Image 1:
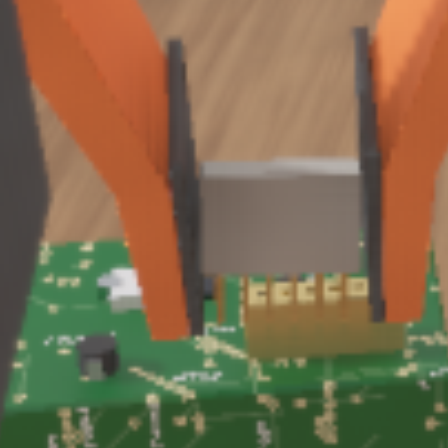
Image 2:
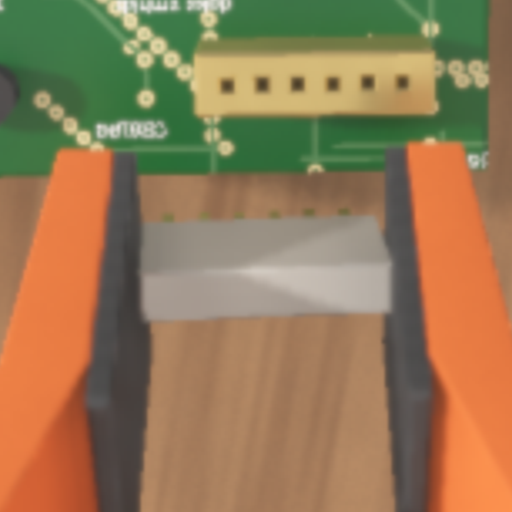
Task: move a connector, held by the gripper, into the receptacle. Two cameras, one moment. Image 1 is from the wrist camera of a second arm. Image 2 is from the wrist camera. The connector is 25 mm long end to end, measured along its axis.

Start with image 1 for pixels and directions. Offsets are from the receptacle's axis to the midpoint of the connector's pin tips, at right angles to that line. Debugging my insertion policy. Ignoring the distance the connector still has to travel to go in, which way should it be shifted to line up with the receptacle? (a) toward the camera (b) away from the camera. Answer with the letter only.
b
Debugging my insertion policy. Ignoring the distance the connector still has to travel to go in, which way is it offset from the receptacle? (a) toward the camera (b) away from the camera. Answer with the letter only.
a
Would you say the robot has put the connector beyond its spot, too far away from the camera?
No
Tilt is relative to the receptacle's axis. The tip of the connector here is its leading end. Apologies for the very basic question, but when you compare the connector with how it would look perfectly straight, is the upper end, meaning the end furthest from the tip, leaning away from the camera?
No
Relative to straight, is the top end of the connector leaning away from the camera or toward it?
It leans 2 degrees toward the camera.
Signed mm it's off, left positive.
6.2 mm
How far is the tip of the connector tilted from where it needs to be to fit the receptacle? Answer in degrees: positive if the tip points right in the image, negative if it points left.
-3°
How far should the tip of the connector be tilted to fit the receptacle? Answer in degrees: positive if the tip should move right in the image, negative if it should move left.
+3°
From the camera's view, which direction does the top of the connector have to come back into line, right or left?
Left
